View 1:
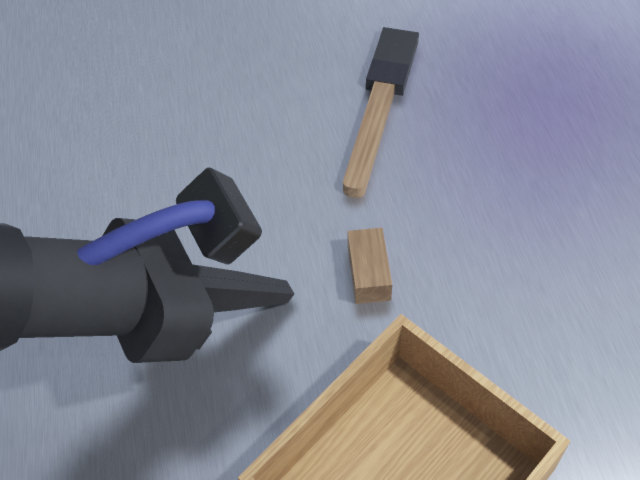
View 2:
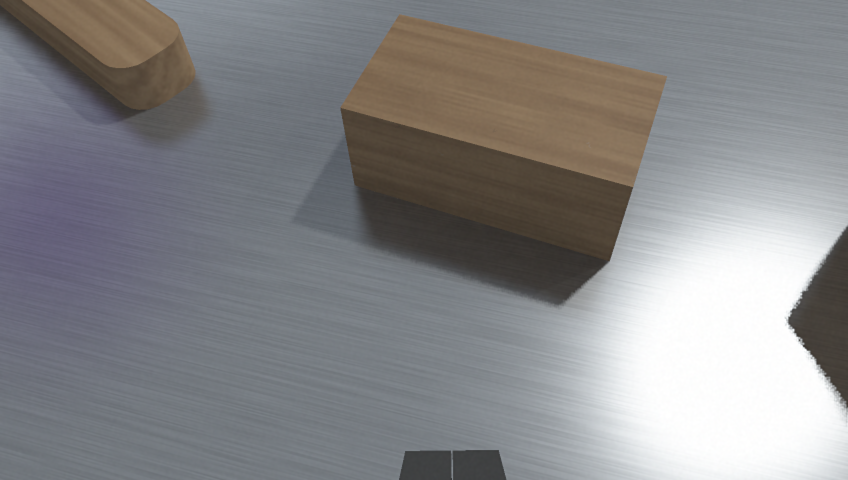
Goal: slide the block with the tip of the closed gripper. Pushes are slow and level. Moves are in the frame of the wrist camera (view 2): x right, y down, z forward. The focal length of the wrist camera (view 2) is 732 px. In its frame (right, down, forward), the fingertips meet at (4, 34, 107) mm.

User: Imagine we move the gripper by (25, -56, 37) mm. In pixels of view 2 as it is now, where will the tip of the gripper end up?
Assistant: (572, 130)

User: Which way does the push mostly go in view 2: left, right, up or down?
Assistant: up

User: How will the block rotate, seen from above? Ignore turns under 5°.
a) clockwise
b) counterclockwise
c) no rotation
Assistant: b

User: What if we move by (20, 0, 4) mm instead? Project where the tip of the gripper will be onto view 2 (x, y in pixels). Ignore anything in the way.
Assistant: (581, 465)
